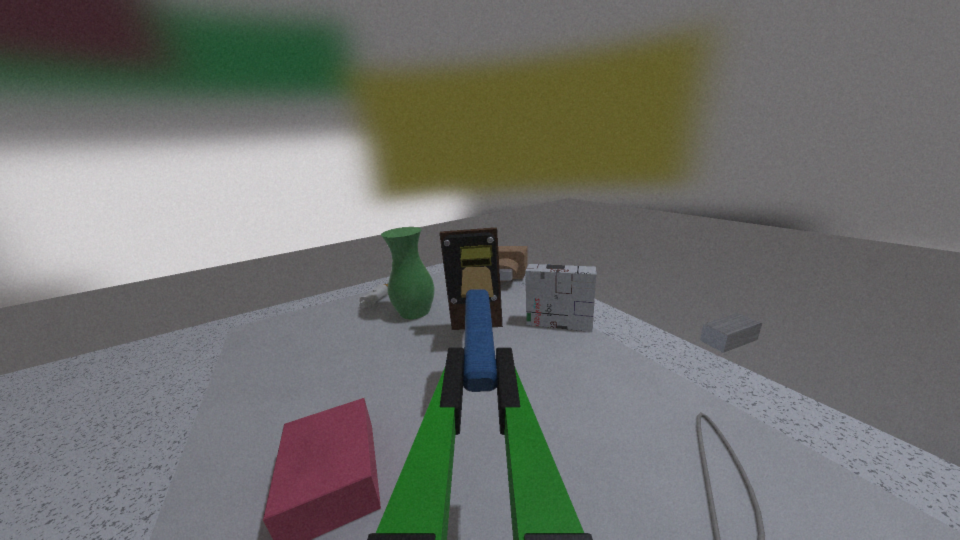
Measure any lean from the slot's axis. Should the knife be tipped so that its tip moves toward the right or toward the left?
Its tip should move toward the right.
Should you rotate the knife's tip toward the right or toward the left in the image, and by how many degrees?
Toward the right, 1.6°
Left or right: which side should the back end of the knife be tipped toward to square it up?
Left
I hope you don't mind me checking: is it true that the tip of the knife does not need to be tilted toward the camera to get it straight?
Yes
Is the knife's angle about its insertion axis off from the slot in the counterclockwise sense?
No.
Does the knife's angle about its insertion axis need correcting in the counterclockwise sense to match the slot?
Yes.
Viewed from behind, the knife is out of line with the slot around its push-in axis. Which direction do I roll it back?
Counterclockwise
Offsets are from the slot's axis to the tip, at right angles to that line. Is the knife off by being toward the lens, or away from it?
Toward the lens, 6 mm.
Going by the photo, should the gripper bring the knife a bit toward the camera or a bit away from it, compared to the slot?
A bit away from the camera, 6 mm.
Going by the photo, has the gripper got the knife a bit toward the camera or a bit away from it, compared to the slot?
A bit toward the camera, 6 mm.
